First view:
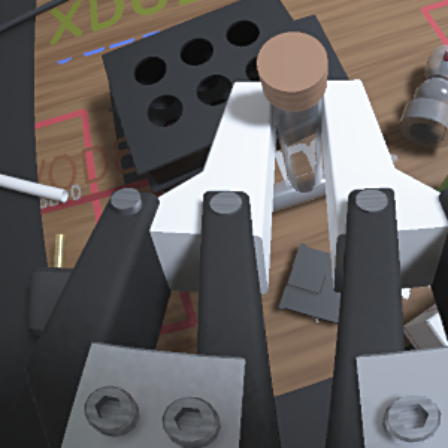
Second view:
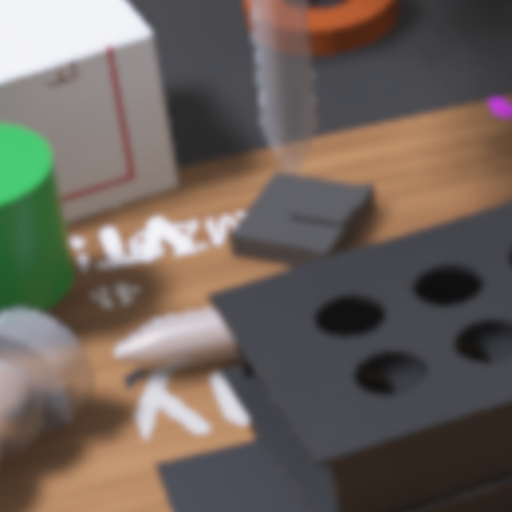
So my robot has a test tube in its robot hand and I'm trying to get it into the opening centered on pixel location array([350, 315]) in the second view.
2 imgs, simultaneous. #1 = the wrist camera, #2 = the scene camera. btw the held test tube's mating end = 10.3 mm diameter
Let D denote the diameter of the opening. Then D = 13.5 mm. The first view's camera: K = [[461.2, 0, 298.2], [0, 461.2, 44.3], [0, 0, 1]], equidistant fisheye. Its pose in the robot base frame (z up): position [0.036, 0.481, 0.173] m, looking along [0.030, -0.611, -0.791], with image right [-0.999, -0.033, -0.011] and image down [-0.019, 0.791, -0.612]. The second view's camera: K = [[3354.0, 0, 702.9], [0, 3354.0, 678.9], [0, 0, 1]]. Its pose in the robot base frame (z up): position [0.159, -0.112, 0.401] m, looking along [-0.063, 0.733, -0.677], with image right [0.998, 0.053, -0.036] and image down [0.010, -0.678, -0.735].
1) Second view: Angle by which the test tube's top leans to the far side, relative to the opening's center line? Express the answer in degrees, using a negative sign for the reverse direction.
3
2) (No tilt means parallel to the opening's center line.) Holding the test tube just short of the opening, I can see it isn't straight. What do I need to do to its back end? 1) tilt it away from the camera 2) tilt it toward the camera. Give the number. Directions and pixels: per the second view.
2
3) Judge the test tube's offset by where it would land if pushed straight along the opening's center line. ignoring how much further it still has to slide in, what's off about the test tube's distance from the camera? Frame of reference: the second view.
it's too far
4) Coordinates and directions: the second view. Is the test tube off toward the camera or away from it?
away
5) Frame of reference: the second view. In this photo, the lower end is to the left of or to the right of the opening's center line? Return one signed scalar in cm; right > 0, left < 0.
-0.69
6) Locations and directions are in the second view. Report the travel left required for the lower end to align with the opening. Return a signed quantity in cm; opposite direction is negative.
-0.69
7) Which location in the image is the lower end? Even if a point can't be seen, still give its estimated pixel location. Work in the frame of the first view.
[305, 185]
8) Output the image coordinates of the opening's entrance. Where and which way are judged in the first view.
[263, 69]
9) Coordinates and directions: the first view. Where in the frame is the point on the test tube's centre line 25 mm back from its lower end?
[302, 158]
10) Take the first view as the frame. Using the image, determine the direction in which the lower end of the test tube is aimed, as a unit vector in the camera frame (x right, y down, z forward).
[0.05, 0.56, 0.83]
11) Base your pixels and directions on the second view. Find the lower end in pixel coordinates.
[293, 169]
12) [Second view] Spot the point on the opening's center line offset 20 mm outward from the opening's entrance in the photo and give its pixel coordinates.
[338, 226]
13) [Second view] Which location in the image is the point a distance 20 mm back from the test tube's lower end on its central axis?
[285, 78]
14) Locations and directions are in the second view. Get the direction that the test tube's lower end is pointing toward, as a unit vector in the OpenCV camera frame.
[0.00, 0.77, 0.63]
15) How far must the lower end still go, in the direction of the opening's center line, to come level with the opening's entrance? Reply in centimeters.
0.16 cm
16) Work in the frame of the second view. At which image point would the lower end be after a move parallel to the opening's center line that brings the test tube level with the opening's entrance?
[294, 176]
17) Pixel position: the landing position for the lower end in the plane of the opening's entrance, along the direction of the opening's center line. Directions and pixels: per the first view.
[305, 186]
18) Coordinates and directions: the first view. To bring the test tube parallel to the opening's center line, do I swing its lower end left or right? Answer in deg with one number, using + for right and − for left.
-2
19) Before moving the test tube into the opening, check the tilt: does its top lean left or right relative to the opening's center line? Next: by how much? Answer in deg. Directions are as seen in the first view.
2° left
